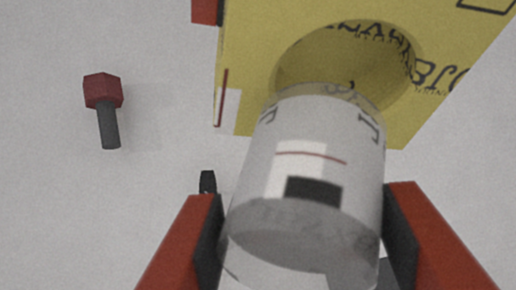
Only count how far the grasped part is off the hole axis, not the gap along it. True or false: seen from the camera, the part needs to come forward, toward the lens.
True
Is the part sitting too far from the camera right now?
Yes
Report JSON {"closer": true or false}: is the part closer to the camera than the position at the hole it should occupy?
{"closer": false}
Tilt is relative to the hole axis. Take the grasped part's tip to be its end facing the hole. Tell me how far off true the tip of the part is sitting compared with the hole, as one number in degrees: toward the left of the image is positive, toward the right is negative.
-14°
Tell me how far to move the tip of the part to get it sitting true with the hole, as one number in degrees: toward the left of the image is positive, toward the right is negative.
14°
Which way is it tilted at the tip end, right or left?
right
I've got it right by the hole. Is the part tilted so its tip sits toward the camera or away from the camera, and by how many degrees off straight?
Tip away from the camera, 8°
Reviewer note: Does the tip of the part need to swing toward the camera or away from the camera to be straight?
The tip needs to swing 8° toward the camera.
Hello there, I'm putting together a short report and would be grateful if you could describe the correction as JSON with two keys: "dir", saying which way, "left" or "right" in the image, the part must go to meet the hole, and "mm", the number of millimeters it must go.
{"dir": "right", "mm": 9}
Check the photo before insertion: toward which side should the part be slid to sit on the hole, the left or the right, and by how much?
The right, 9 mm
